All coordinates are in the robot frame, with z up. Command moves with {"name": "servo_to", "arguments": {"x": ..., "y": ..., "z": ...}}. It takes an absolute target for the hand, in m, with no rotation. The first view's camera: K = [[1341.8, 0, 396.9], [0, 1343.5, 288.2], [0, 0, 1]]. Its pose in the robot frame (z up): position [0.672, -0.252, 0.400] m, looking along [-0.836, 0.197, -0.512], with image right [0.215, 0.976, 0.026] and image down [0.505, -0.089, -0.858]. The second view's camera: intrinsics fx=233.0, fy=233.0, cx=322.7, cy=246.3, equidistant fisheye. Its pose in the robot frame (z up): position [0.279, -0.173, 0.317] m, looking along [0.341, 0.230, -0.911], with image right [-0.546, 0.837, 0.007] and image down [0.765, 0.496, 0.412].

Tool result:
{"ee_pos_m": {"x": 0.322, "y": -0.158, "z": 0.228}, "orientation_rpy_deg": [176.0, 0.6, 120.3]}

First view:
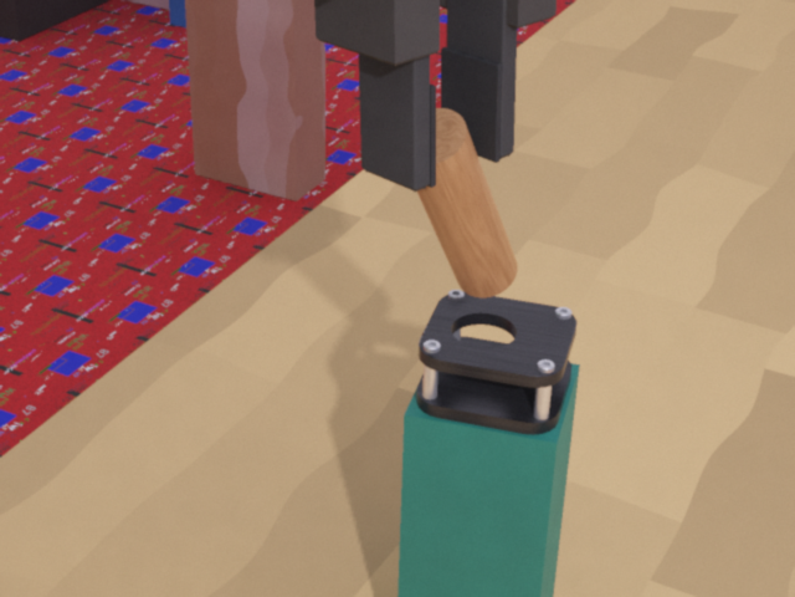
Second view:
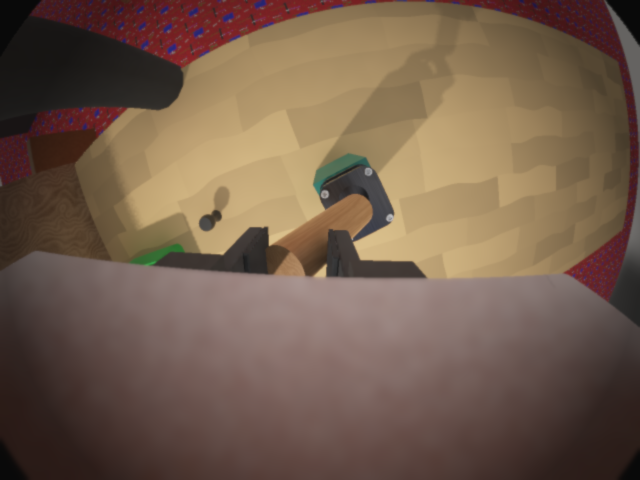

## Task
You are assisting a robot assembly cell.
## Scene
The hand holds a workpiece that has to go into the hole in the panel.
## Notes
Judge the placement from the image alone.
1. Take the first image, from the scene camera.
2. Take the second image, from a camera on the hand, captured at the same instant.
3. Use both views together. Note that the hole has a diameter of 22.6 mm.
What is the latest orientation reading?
[176.0, 0.6, 120.3]
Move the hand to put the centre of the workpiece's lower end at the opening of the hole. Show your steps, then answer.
Now at {"x": 0.322, "y": -0.158, "z": 0.228}
Move by {"x": -0.001, "y": 0.001, "z": -0.025}
x: 0.322 - 0.001 = 0.321
y: -0.158 + 0.001 = -0.157
z: 0.228 - 0.025 = 0.203
So: {"name": "servo_to", "arguments": {"x": 0.321, "y": -0.157, "z": 0.203}}
